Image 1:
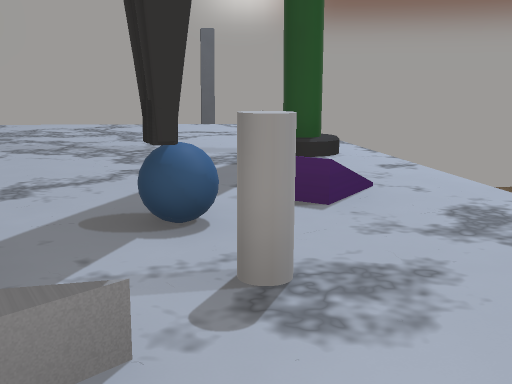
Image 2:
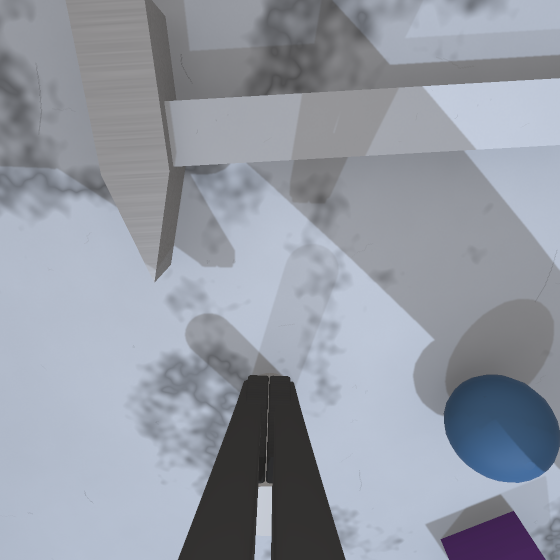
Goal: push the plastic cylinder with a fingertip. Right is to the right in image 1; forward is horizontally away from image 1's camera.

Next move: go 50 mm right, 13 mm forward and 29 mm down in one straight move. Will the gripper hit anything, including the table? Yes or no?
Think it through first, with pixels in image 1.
Path of the gripper's tip: [160, 143] to [292, 213]
Height above the table: 58 mm to 29 mm
After 31 mm, a finger hits the plastic cylinder at [239, 112].
Answer: Yes
